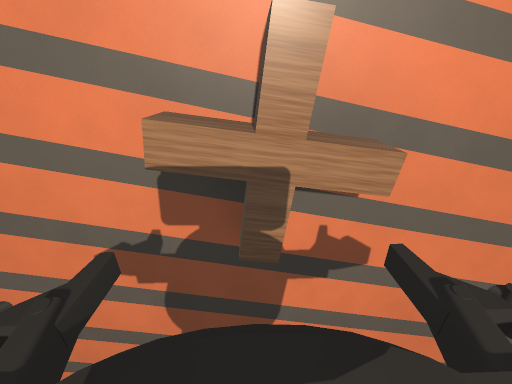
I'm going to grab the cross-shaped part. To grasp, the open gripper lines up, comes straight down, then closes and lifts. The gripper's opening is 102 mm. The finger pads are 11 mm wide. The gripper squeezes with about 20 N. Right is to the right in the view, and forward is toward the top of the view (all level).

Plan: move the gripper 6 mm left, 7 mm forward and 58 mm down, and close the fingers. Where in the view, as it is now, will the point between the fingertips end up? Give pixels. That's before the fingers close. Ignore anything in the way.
(241, 182)

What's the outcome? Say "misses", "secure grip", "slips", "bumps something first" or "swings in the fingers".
bumps something first

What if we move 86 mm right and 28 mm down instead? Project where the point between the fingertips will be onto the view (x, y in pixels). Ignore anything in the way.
(425, 217)

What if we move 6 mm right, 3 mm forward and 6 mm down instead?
(269, 243)
